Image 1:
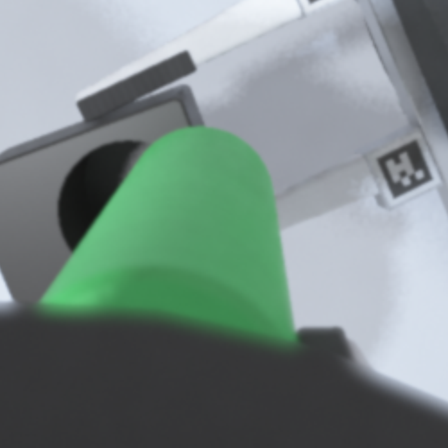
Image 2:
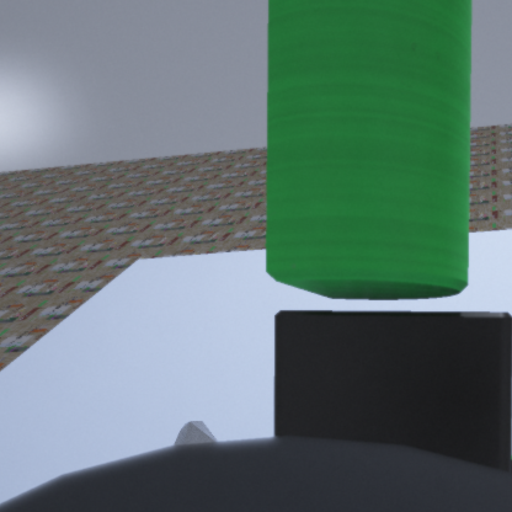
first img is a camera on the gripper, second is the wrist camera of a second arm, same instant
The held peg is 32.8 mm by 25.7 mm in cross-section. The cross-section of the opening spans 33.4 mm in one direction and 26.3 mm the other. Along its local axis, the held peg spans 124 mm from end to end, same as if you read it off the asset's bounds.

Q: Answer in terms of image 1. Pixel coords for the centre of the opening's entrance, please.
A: x=130, y=212
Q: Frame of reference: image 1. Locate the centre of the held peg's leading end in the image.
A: x=201, y=198
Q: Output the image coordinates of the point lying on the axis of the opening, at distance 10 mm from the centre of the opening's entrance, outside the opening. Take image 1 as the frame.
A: x=125, y=221
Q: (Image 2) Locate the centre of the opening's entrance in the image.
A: x=391, y=317
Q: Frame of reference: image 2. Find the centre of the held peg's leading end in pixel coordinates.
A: x=359, y=291
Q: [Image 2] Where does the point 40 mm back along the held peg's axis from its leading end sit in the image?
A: x=362, y=23
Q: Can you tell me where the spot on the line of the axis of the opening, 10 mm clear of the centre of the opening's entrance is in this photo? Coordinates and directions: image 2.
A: x=392, y=259
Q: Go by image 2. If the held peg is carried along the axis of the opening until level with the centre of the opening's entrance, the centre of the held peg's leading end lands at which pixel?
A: x=359, y=311
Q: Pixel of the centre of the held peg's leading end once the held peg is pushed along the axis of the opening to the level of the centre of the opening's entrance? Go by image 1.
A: x=201, y=195
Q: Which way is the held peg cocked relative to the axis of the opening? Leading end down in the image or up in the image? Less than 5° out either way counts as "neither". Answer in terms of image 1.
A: neither
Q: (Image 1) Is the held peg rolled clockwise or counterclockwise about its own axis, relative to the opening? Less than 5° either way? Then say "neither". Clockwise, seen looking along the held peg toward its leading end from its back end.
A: neither
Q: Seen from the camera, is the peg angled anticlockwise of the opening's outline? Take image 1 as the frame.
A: No
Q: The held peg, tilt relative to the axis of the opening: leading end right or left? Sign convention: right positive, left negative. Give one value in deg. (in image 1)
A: 1
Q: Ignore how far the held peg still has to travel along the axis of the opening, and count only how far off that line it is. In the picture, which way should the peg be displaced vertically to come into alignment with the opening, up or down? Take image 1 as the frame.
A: Down
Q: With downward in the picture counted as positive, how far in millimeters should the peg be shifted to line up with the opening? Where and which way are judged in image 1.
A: +3.8 mm
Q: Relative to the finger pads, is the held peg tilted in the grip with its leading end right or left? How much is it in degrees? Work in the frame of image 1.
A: right, 1°
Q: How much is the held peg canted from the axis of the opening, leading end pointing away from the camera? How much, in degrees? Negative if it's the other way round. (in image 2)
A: -1
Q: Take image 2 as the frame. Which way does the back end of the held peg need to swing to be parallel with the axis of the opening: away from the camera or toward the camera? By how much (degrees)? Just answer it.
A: toward, 1°
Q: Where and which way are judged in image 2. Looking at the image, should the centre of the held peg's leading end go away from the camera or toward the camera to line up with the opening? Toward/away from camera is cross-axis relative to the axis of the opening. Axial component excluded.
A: away
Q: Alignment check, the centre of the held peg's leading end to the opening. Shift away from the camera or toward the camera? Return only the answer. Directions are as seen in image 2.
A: away
